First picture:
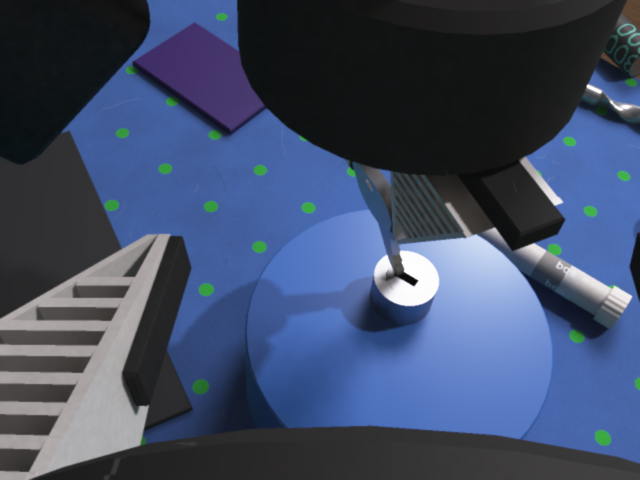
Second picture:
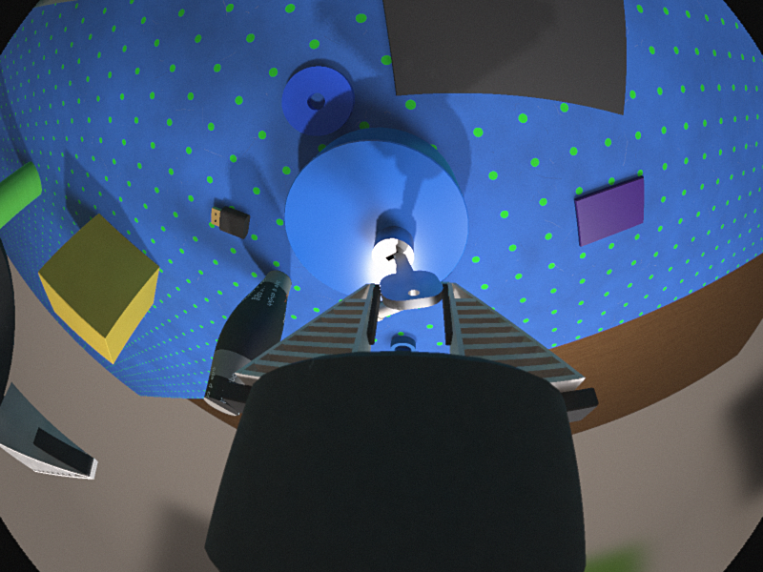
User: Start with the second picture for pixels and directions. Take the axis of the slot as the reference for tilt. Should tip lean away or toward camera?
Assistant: toward

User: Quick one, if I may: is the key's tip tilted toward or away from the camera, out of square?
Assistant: Away

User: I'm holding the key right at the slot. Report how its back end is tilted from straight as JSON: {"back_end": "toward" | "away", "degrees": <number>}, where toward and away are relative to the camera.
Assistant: {"back_end": "toward", "degrees": 16}

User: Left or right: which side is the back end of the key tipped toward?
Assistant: Right

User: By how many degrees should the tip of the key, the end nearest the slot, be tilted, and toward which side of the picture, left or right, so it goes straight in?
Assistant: 9° to the right

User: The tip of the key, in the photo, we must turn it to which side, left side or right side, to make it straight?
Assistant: right

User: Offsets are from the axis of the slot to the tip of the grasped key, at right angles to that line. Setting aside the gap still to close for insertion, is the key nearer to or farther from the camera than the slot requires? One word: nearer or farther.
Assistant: nearer

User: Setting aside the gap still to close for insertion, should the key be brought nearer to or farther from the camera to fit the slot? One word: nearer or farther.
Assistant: farther

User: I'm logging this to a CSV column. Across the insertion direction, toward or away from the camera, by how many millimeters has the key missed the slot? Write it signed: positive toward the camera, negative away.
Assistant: 1.7

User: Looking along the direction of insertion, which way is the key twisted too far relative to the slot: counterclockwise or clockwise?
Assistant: clockwise

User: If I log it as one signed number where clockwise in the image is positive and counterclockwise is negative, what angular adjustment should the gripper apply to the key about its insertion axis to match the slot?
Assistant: -30°

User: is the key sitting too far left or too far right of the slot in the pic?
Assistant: too far right

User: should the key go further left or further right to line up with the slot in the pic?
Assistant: further left

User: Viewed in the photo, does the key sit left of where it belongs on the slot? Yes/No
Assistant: No
